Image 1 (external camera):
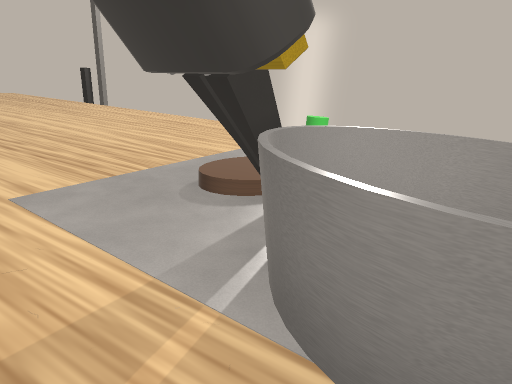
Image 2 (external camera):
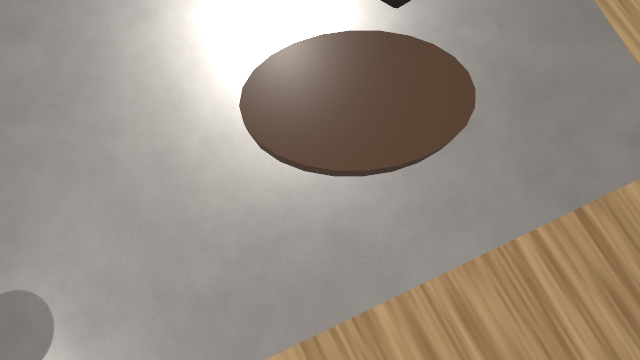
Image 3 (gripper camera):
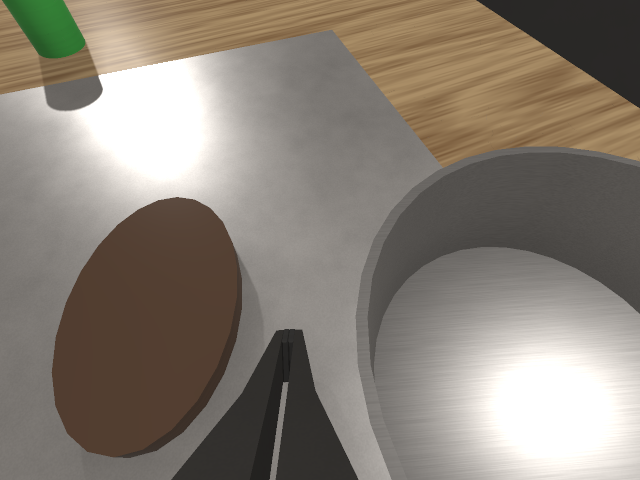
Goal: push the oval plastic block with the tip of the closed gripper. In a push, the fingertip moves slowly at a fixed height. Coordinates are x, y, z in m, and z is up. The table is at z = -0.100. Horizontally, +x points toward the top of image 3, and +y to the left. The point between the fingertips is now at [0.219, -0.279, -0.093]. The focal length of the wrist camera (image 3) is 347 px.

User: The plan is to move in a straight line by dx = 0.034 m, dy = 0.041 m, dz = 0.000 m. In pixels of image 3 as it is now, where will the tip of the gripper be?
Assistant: [209, 276]

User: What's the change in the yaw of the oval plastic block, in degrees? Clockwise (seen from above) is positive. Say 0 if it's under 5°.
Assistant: -14

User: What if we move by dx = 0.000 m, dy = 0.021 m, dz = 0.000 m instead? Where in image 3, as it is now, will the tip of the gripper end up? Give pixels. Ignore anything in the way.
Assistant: [241, 347]

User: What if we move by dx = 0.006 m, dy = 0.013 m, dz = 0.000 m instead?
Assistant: [260, 334]

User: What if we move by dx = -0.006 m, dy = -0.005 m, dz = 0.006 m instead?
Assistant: [300, 358]
